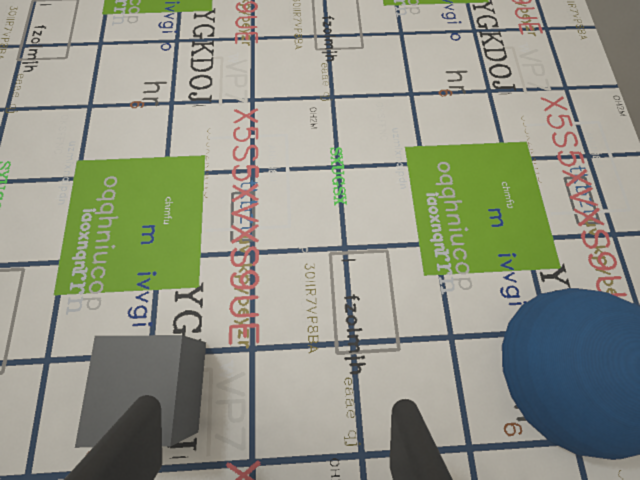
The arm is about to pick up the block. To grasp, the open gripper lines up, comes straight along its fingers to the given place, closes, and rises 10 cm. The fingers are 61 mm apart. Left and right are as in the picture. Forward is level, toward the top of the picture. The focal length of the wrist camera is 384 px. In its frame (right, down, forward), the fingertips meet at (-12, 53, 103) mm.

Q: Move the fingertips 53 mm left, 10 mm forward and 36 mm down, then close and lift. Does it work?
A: Yes

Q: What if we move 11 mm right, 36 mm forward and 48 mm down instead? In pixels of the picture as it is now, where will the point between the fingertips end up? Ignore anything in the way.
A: (316, 322)

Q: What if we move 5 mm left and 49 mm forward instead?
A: (267, 261)

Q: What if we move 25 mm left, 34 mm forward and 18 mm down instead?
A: (211, 317)

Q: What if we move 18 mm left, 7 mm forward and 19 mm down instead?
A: (226, 400)

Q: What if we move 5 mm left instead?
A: (256, 435)

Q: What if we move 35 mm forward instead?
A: (281, 304)
